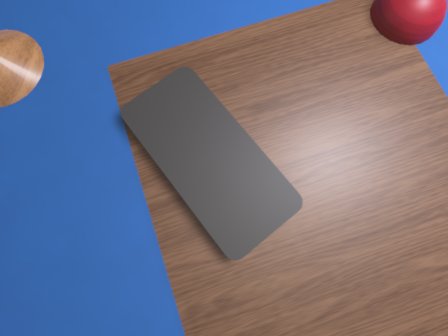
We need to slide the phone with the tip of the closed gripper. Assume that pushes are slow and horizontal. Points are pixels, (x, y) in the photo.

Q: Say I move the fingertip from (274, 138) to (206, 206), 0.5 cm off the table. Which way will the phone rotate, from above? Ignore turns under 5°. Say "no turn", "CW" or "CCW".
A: CW
